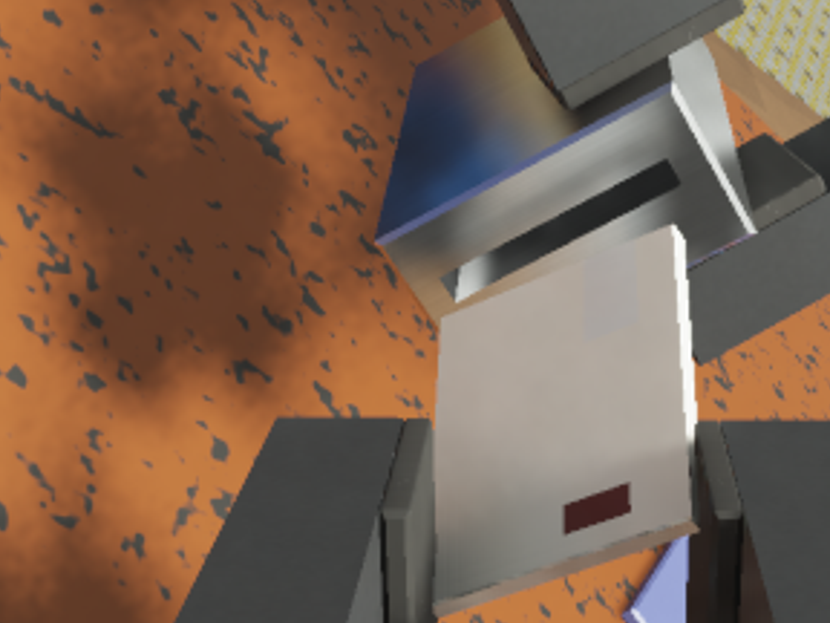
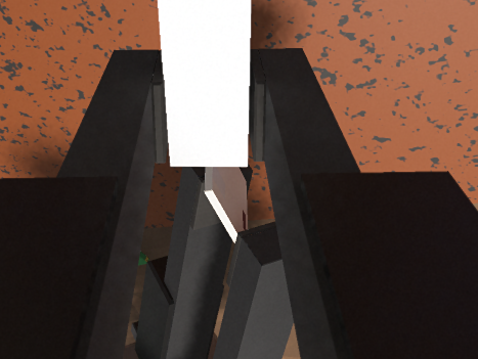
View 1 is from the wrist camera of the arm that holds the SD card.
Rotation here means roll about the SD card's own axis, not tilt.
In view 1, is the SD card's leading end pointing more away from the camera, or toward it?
Away
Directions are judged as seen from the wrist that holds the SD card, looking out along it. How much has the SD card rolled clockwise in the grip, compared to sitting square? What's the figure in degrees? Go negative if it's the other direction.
-30
